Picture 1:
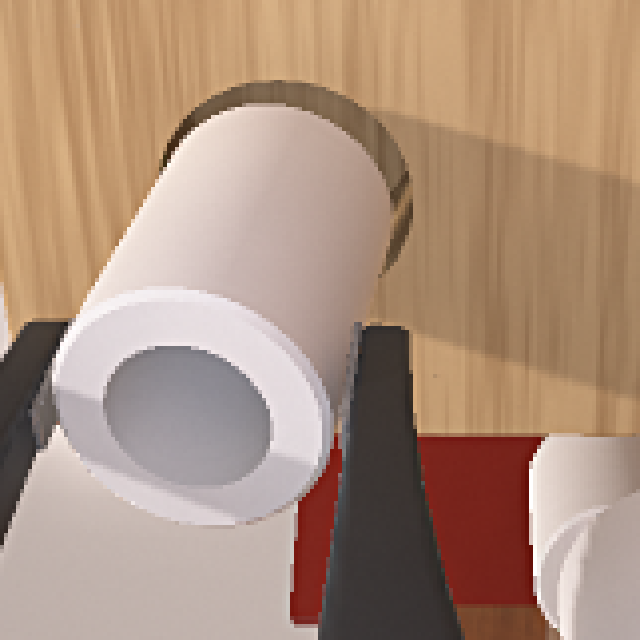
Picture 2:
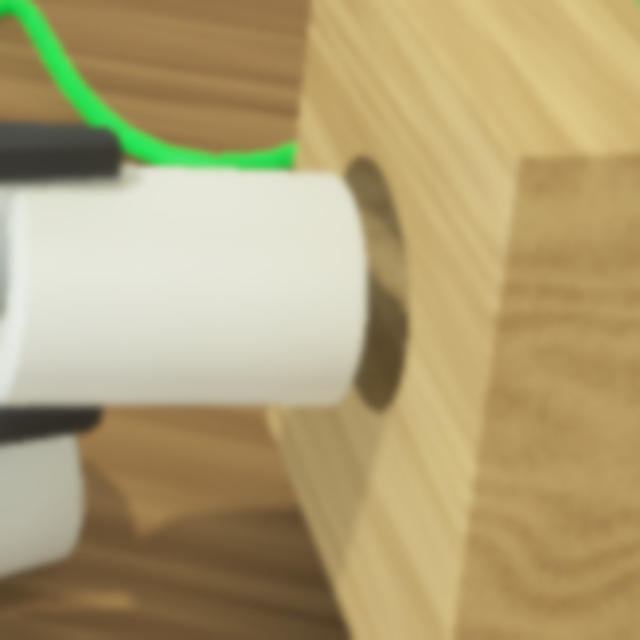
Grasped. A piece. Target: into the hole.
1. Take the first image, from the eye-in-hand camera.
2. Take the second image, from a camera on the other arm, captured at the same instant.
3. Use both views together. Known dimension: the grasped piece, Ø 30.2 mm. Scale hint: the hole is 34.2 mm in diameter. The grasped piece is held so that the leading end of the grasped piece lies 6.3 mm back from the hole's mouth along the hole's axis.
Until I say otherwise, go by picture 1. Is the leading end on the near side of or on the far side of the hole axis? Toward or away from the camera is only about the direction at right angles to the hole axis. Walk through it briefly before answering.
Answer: Picture 1: leading end at [275, 212], hole at [284, 199]
Picture 2: leading end at [327, 288], hole at [368, 281]
Let g be the gap along the axis, d the offset away from picture 1's camera, and s the offset to the right in picture 1
s ≈ -0.7 mm
In picture 1 it looks 1.8 mm out along the axis: 0.47 g + 0.88 d = 1.8
In picture 2 it looks 5.6 mm out along the axis: 0.95 g + 0.2 d + 0.23 s = 5.6
Solving: g = 6.3 mm, d = -1.3 mm
Answer: near side

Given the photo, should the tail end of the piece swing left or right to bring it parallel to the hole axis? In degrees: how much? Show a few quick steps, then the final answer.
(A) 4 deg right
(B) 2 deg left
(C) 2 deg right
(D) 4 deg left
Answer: Leading end at [275, 212]
30 mm back along its center line: [221, 338]
If it were straight, that would be at [242, 338]
The difference has a component of 20.5 px left
At about 9.01 px/mm, that's 20.5 / 9.01 = 2.3 mm
Its tail end leans asin(2.3 / 30) = 4° that way, so its leading end points right
Answer: A

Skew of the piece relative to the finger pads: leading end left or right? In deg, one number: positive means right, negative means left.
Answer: 5

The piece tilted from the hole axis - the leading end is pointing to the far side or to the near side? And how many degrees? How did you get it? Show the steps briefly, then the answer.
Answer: If it were straight, the piece would be seen about 29° from end-on
It's seen about 31° from end-on
Its tail end leans 31 - 29 = 2° to the far side, so its leading end points to the near side
Answer: 2 deg to the near side
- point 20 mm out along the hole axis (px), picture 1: [264, 275]
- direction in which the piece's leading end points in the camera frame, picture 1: [0.08, -0.44, 0.89]
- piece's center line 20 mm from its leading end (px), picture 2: [185, 284]
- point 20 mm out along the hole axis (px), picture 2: [227, 289]
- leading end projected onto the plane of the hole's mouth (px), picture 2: [371, 285]
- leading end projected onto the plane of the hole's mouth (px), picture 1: [282, 190]
